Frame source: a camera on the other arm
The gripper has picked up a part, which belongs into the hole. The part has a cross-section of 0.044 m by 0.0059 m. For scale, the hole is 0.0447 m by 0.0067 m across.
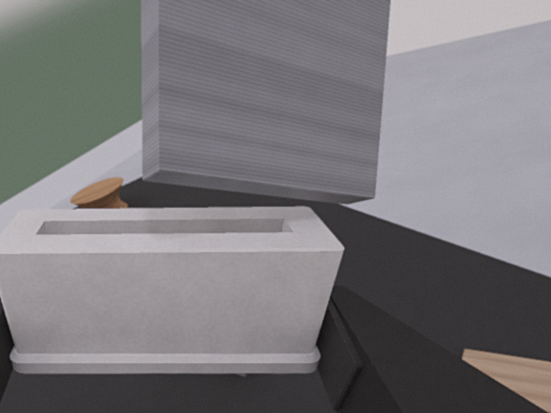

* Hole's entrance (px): (163, 226)
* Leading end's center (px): (269, 190)
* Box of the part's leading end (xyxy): [142, 170, 375, 204]
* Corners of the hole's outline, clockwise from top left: (44, 220), (284, 218), (293, 232), (35, 234)
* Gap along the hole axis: 6.1 mm
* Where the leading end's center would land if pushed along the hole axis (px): (264, 226)
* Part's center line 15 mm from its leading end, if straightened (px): (286, 83)
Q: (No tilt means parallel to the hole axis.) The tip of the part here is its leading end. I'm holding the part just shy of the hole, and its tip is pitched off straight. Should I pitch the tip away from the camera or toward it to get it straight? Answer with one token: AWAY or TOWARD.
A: AWAY
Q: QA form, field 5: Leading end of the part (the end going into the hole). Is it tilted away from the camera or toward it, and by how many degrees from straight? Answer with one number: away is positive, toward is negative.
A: -29.3°
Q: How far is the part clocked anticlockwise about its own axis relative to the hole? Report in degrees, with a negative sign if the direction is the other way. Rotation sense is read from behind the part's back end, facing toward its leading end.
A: +25.8
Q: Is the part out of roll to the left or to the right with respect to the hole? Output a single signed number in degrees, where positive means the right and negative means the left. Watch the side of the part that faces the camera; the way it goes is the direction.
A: +25.8
